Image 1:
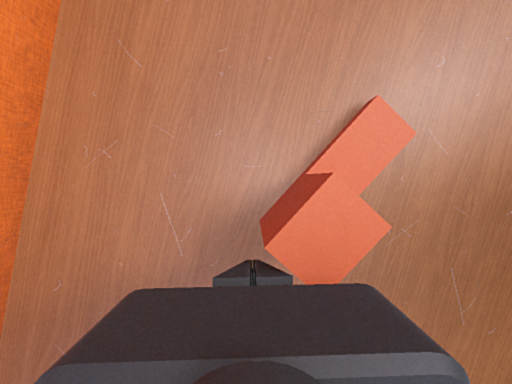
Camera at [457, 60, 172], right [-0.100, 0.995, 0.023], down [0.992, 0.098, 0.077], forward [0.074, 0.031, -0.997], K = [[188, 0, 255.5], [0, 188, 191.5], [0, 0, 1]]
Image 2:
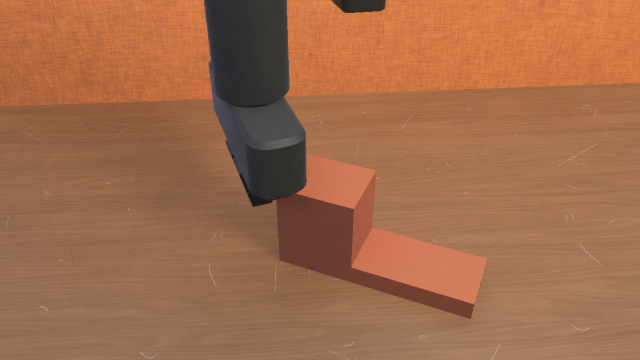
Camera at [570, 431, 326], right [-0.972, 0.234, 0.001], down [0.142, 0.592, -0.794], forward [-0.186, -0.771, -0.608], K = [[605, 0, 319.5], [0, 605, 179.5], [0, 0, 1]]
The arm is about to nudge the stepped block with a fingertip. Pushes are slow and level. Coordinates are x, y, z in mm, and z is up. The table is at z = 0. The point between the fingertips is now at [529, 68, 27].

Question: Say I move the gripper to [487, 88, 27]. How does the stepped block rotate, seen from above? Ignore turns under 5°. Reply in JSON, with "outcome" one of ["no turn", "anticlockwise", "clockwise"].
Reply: {"outcome": "clockwise"}

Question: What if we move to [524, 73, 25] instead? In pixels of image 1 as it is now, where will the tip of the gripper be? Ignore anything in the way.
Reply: [259, 261]

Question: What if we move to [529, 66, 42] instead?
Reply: [250, 278]

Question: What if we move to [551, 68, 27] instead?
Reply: [250, 294]

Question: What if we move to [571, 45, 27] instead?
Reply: [220, 315]

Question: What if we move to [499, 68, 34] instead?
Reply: [256, 234]

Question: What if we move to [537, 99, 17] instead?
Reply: [288, 274]
